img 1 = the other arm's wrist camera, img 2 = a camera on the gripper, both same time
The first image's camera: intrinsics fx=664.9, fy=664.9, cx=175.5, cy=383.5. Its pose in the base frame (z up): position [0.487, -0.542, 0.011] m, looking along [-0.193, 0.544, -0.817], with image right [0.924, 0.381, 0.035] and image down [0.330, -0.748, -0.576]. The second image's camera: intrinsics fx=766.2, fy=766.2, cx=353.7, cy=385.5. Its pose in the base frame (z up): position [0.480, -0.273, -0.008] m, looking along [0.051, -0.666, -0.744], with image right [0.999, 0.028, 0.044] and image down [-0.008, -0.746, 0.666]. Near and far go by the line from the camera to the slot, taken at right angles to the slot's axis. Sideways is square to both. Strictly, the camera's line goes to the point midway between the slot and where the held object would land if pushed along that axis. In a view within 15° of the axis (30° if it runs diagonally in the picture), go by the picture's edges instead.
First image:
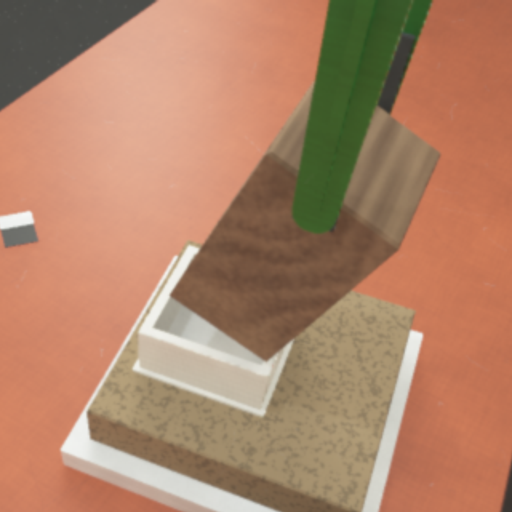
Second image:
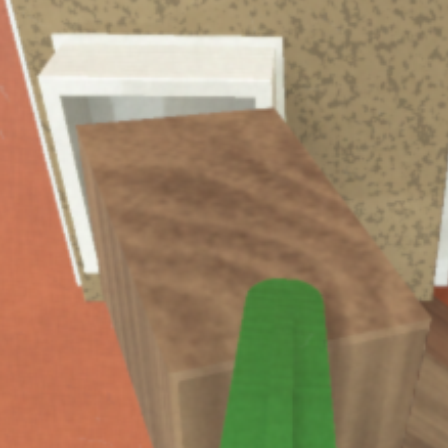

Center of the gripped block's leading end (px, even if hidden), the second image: (183, 200)
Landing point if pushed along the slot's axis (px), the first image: (237, 307)

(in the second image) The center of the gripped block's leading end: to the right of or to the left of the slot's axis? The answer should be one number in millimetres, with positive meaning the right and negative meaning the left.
+4

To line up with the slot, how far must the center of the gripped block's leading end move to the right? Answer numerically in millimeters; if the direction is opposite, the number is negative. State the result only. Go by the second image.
-4
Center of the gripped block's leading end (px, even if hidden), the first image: (240, 289)
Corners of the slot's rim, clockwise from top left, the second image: (59, 94), (255, 96), (264, 261), (97, 261)
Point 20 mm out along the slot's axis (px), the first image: (231, 270)
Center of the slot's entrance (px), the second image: (170, 184)

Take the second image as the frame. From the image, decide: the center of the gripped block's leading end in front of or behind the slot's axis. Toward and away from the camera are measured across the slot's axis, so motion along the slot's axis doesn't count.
In front

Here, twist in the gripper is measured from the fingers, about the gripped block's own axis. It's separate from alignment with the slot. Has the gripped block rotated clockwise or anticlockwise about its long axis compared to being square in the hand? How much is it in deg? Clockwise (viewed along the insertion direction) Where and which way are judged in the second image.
1° anticlockwise

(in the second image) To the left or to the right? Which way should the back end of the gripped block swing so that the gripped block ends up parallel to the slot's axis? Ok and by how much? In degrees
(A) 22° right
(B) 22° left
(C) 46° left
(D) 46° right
B

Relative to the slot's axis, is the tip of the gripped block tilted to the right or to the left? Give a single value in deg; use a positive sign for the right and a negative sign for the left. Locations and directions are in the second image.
-22
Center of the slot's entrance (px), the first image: (225, 306)

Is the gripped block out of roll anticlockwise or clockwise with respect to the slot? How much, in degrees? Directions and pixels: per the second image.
4° clockwise
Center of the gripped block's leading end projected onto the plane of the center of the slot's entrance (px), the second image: (188, 180)
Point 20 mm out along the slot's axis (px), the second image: (158, 225)
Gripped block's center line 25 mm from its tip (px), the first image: (270, 255)
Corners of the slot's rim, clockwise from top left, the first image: (194, 253), (295, 285), (261, 365), (151, 327)
